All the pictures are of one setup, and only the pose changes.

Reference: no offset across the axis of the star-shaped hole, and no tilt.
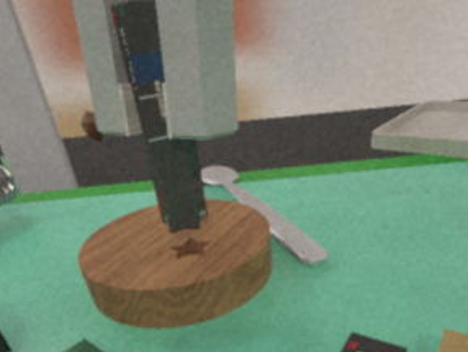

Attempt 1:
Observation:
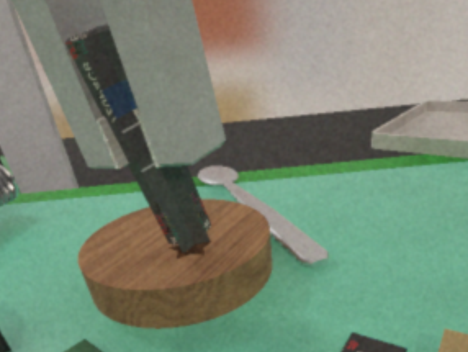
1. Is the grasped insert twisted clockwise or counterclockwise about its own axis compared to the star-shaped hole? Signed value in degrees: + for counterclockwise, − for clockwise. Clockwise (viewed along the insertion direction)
11
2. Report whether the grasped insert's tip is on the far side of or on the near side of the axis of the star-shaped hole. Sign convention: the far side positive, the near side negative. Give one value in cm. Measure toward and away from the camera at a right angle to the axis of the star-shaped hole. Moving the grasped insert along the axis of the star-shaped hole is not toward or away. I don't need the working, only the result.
-0.58
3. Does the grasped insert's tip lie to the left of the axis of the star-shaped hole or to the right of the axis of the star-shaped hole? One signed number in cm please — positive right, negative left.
0.15
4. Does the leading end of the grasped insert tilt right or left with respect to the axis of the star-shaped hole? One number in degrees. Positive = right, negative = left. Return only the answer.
12
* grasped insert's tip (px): (192, 239)
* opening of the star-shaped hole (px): (190, 247)

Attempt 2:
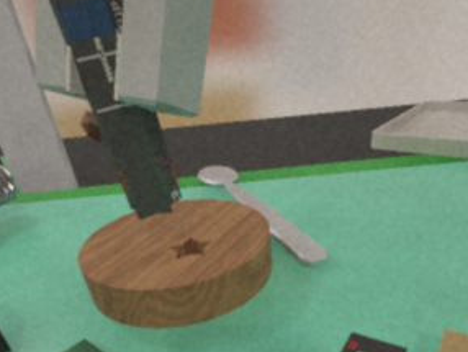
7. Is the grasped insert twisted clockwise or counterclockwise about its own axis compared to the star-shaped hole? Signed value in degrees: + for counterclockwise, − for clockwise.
2
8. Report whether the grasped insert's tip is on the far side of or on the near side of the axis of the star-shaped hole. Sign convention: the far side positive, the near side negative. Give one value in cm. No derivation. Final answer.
-1.16
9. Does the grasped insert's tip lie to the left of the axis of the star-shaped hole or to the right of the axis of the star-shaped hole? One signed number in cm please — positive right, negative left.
-0.92
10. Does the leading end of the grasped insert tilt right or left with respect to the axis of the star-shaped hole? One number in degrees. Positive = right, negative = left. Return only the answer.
5
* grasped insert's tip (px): (157, 208)
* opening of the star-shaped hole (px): (190, 247)

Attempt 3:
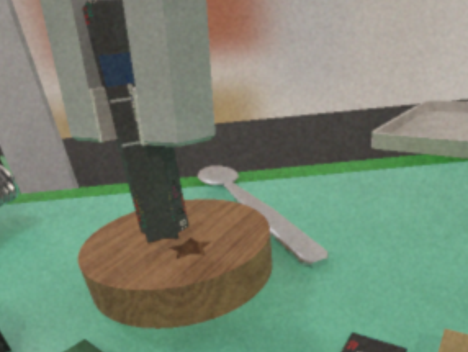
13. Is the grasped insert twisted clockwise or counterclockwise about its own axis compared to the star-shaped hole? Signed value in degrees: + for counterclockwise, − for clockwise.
0
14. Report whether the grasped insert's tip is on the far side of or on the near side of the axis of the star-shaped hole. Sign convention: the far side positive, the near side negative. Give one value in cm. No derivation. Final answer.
-0.62
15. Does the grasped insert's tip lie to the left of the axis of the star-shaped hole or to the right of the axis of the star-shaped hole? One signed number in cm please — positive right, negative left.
-0.87
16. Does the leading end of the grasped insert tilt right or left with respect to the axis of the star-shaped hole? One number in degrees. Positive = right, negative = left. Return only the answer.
0
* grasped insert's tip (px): (165, 234)
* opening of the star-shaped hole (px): (190, 247)

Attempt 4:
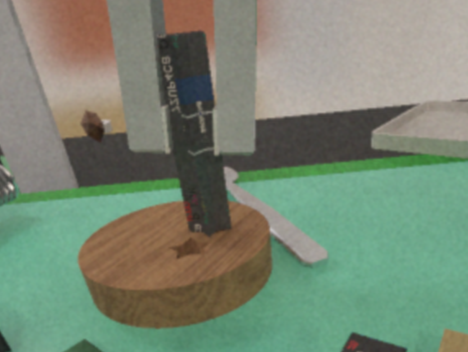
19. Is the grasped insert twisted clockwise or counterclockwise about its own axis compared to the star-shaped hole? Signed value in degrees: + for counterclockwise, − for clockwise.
26
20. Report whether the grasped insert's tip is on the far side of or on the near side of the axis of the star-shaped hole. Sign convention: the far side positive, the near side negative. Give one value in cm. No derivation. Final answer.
1.14
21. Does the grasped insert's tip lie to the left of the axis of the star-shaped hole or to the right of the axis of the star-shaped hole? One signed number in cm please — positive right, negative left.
1.03
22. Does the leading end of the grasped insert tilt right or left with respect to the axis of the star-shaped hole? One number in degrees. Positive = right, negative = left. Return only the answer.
0
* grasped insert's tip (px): (211, 228)
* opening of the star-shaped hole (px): (190, 247)
